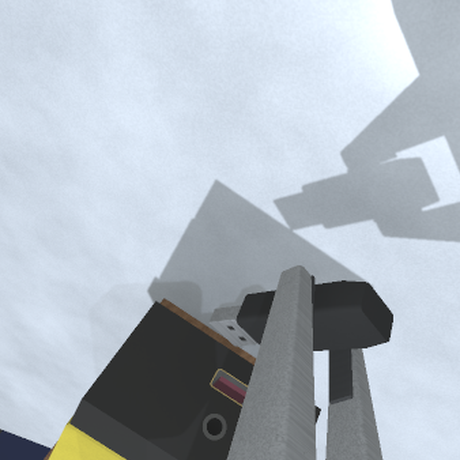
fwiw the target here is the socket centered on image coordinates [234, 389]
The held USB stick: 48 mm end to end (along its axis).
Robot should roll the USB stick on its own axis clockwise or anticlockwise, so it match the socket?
clockwise

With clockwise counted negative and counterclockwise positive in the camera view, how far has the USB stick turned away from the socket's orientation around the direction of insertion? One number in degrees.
+9°

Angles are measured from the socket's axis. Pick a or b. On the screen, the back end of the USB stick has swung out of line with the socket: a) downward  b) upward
a

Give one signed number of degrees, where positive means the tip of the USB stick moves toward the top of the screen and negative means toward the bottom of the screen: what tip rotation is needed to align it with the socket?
-11

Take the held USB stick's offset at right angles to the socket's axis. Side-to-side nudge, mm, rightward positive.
7.8 mm

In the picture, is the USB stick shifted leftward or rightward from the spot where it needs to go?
It's shifted leftward.

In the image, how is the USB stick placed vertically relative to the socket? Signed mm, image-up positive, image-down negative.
+12.2 mm

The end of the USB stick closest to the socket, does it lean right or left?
It leans left.

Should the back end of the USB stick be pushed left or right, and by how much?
Left, 28°

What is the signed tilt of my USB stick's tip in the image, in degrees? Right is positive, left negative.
-28°
